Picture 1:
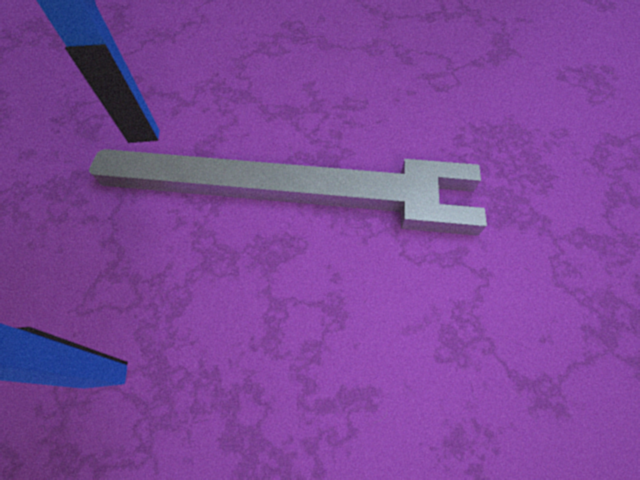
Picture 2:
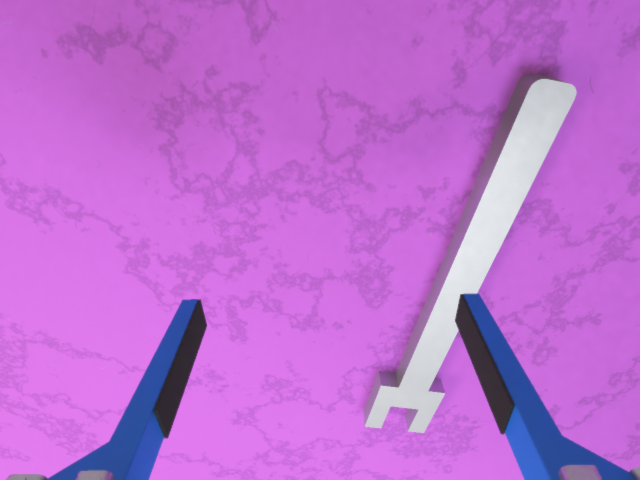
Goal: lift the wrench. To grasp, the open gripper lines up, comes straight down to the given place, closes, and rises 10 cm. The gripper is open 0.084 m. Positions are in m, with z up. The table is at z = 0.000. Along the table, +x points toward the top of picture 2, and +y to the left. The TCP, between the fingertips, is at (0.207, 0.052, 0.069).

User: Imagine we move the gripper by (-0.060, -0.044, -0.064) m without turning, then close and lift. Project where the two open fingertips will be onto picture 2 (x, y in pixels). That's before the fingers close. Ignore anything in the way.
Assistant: (330, 314) and (483, 311)

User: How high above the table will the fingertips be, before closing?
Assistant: 0.005 m

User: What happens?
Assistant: It's held firmly, and lifts cleanly.

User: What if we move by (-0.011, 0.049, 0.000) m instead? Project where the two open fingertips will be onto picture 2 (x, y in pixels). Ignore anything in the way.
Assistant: (68, 336) and (308, 331)

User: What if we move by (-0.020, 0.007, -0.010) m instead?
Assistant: (200, 335) and (420, 330)

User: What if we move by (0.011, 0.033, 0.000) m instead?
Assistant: (96, 285) and (359, 280)

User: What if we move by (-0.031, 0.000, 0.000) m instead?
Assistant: (217, 375) and (441, 371)

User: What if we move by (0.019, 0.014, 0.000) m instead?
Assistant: (149, 265) and (423, 259)

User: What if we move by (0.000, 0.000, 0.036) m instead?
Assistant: (168, 408) and (498, 403)

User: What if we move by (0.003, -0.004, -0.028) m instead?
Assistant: (231, 257) and (447, 252)

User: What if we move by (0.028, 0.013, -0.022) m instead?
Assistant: (171, 206) and (416, 200)
